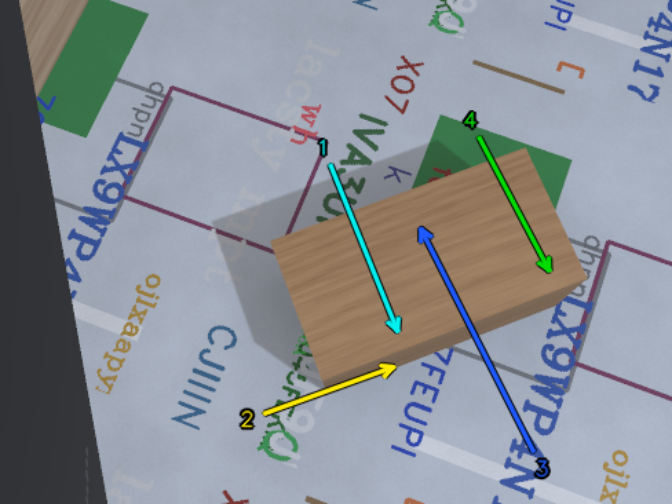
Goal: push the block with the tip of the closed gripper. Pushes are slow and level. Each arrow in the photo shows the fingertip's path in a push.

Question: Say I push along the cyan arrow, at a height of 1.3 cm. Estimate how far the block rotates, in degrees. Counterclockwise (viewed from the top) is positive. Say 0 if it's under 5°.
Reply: 43
